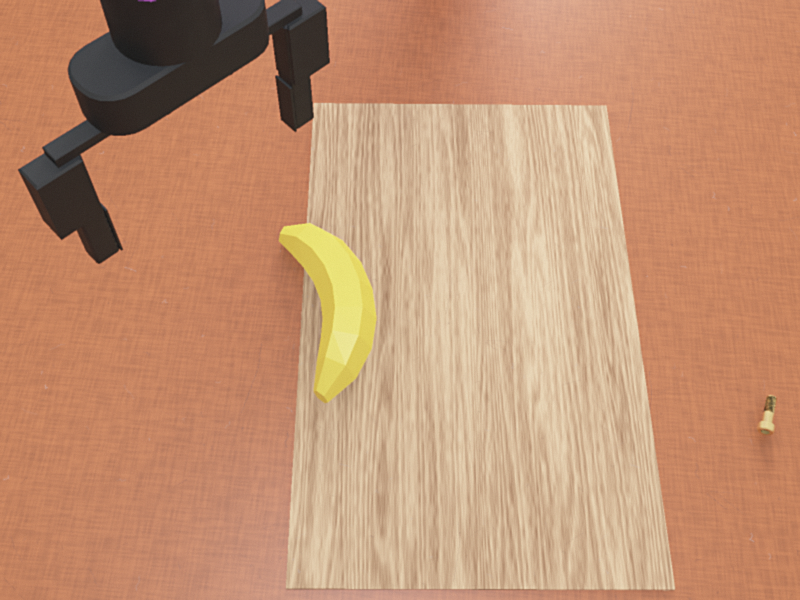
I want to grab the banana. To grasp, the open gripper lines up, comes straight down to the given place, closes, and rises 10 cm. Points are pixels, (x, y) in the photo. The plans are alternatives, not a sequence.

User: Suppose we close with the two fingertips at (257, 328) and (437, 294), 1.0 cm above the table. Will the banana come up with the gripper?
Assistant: Yes.

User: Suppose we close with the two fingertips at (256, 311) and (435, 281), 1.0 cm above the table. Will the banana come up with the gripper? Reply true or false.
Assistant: true
